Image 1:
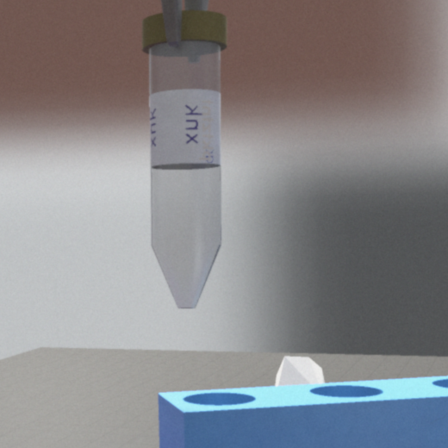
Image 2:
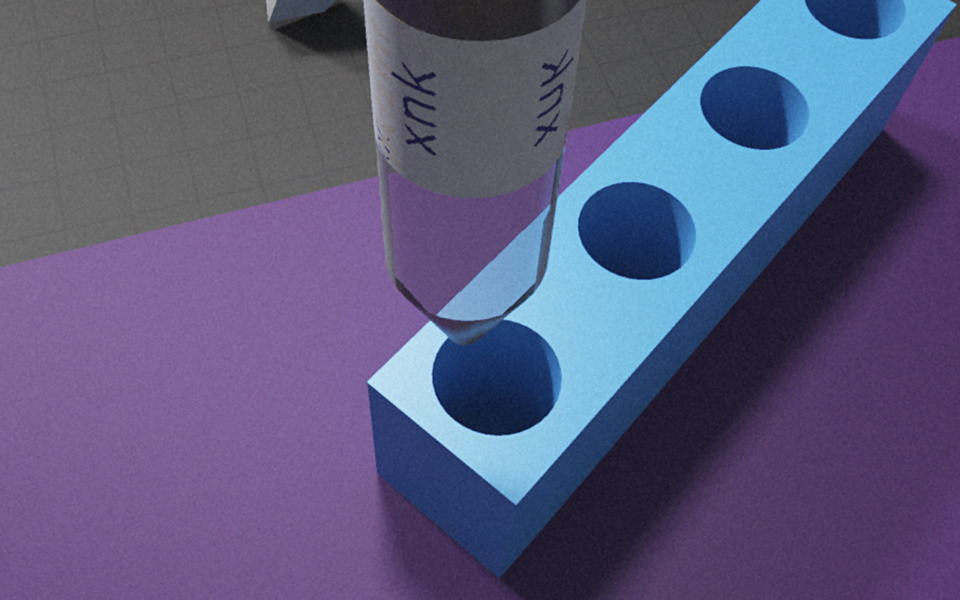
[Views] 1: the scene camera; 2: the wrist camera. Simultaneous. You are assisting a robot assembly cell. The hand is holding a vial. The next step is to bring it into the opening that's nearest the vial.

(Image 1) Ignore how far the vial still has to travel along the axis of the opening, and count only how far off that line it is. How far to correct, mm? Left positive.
-11 mm
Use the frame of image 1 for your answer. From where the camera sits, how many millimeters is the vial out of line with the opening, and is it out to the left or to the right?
11 mm, to the left
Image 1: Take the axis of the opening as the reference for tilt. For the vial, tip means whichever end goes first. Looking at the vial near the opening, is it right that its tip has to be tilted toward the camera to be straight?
No
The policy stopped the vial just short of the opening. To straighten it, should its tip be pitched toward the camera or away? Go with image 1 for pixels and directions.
Its tip should be pitched away from the camera.
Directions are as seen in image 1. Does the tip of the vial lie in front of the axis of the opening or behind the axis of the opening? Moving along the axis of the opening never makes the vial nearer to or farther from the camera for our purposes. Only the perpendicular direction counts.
In front
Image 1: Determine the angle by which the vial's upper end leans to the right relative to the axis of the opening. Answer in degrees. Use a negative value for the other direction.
1
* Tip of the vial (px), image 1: [186, 308]
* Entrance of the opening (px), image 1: [219, 398]
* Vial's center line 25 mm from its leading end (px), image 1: [186, 241]
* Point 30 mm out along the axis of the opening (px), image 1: [217, 320]
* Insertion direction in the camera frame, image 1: [0.04, 0.99, 0.10]
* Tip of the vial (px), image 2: [464, 329]
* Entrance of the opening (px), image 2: [496, 375]
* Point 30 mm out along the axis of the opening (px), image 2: [506, 304]
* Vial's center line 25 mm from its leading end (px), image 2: [467, 245]
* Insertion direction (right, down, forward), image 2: [-0.05, 0.51, 0.86]
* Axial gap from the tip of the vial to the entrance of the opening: 35 mm
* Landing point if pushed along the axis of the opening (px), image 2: [458, 411]
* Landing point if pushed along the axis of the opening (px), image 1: [188, 400]
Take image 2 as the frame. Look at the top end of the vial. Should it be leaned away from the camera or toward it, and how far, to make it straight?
Toward the camera, 3 degrees
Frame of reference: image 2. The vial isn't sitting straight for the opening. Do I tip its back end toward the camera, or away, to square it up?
Toward
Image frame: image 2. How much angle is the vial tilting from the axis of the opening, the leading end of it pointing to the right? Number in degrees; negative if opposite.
1
